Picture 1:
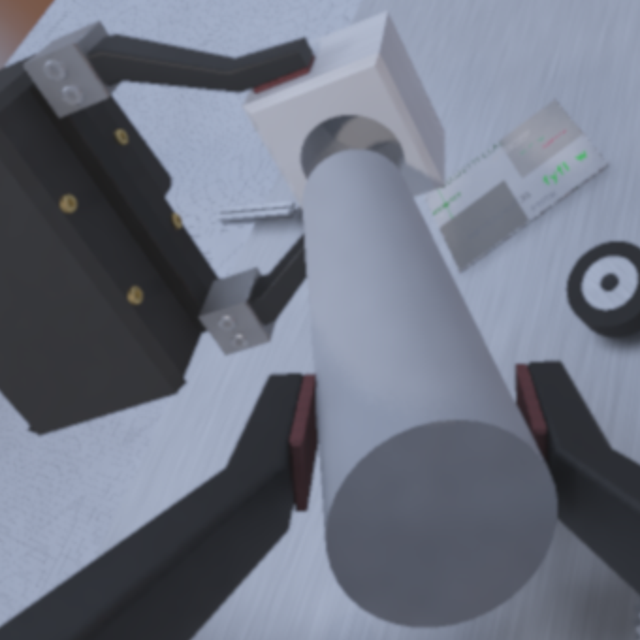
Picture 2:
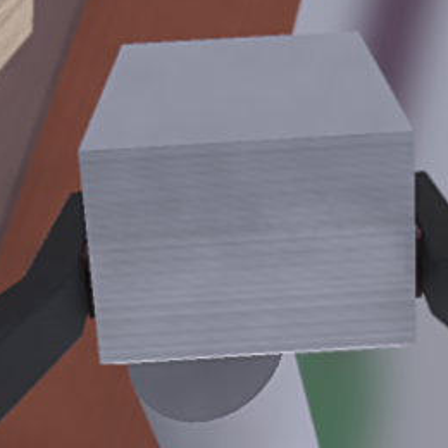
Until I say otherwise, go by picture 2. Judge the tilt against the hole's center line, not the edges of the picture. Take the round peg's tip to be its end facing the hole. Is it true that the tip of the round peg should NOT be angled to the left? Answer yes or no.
yes

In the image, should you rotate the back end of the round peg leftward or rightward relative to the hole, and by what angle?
Leftward, 9.2°

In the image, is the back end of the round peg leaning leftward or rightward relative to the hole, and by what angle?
Rightward, 9.2°

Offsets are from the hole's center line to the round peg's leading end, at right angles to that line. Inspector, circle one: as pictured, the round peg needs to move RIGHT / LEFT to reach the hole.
Right

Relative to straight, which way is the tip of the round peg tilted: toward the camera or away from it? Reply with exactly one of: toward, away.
toward

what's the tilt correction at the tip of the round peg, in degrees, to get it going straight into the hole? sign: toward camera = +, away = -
-15.8°
